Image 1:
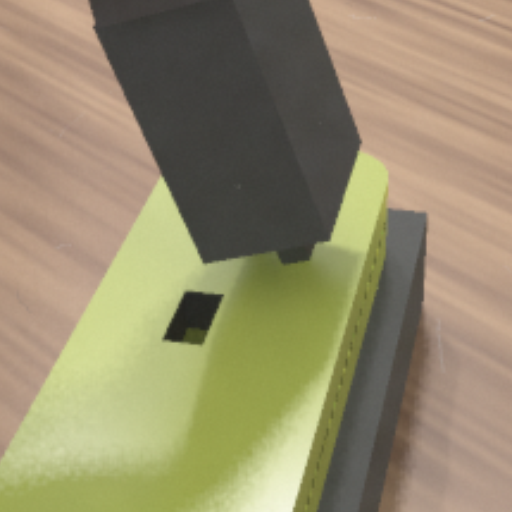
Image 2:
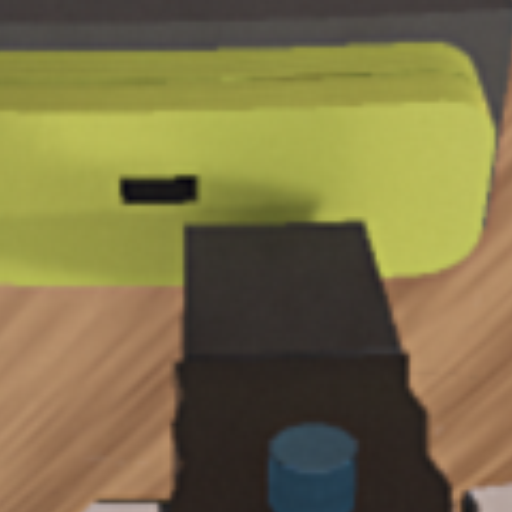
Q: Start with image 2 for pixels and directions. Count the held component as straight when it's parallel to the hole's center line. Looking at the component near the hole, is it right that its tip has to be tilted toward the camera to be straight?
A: Yes
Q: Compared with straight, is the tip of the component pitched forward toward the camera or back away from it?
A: The tip is pitched back away from the camera.
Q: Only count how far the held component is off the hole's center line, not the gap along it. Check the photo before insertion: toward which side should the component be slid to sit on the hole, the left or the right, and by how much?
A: The left, 11.5 mm
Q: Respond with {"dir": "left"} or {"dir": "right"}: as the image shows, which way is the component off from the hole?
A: {"dir": "right"}
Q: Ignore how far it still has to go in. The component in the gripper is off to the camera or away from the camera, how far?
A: Away from the camera, 9.1 mm.
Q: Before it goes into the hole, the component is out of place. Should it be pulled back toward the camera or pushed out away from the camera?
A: Pulled back
